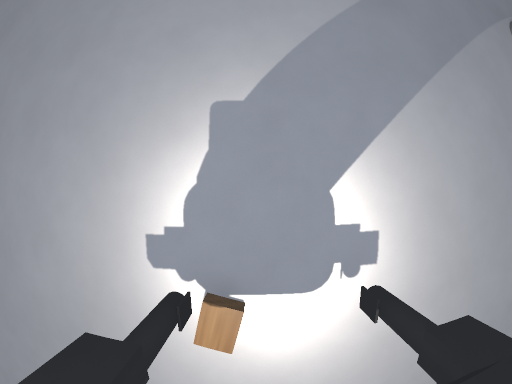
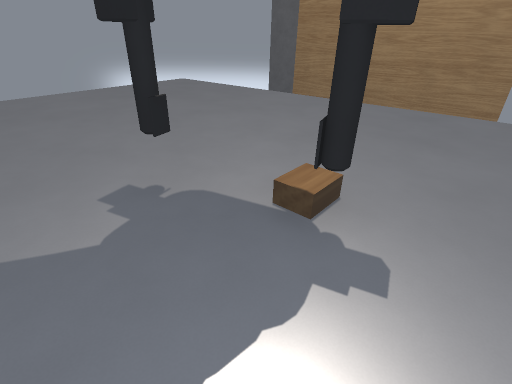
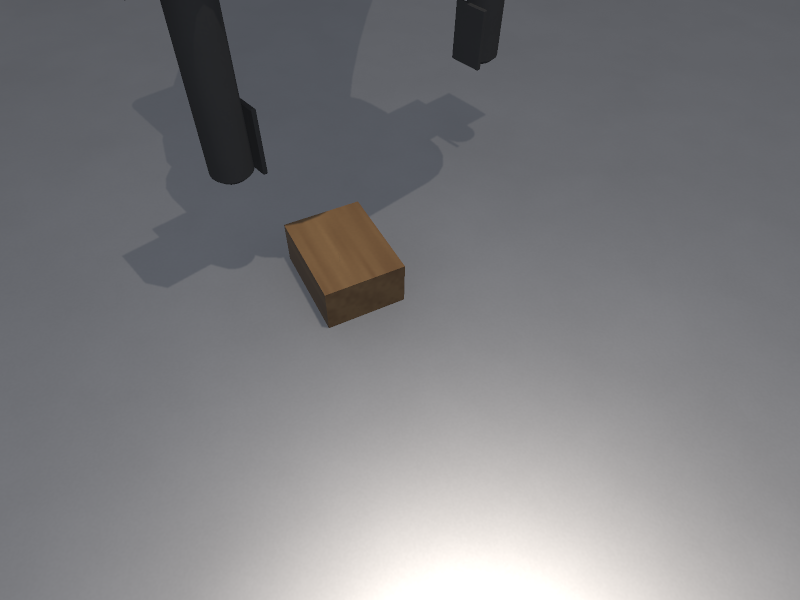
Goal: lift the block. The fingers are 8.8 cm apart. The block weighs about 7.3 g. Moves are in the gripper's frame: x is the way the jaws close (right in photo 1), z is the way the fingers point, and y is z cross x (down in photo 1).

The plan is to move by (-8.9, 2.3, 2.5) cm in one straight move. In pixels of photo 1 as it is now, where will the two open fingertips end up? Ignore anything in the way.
(87, 304) and (201, 320)

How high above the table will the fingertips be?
1.0 cm

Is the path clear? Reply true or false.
false
